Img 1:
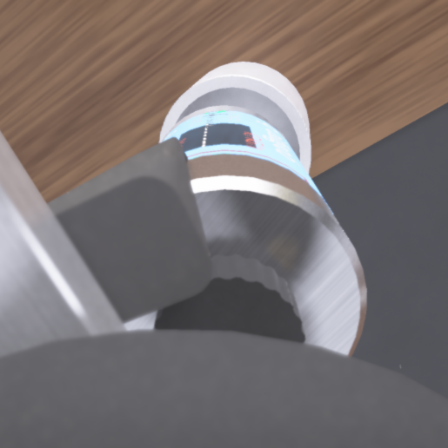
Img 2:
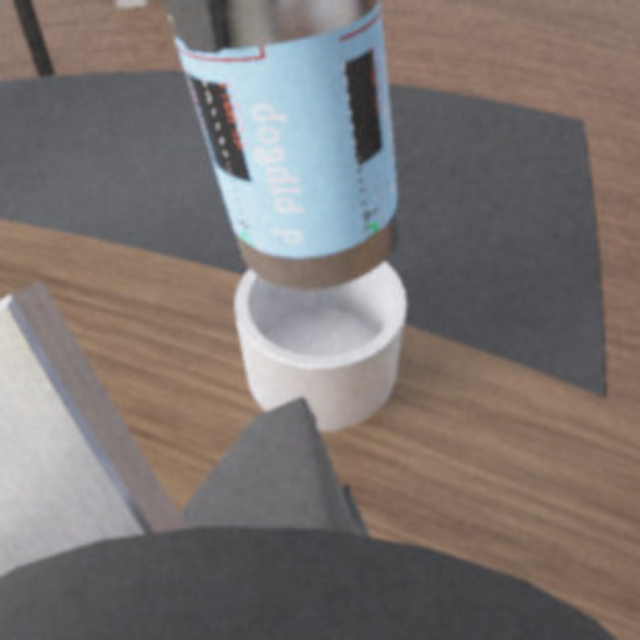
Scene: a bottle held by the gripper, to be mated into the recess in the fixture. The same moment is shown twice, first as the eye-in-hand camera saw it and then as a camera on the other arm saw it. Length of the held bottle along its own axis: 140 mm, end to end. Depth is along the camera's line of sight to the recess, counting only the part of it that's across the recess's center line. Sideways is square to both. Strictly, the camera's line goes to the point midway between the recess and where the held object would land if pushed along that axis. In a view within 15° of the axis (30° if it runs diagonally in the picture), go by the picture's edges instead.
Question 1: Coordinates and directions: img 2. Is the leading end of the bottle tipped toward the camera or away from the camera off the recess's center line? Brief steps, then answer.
If it were straight, the bottle would be seen about 46° from end-on
It's seen about 51° from end-on
Its tail end leans 51 - 46 = 5° away from the camera, so its leading end points toward the camera
Answer: toward

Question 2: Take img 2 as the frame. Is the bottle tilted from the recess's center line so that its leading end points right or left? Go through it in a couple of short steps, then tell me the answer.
Leading end at (320, 239)
50 mm back along its center line: (301, 138)
If it were straight, that would be at (318, 142)
The difference has a component of 17.0 px left
At about 2.8 px/mm, that's 17.0 / 2.8 = 6.1 mm
Its tail end leans asin(6.1 / 50) = 7° that way, so its leading end points right
Answer: right
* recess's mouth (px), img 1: (233, 158)
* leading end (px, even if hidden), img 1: (224, 182)
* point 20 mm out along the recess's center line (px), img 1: (229, 169)
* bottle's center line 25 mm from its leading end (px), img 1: (224, 197)
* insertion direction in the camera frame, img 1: [0.12, -0.53, 0.84]
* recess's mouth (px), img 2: (320, 298)
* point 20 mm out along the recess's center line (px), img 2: (319, 268)
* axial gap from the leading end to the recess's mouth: 37.7 mm
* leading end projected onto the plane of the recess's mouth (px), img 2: (321, 297)
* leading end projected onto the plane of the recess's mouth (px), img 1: (233, 159)
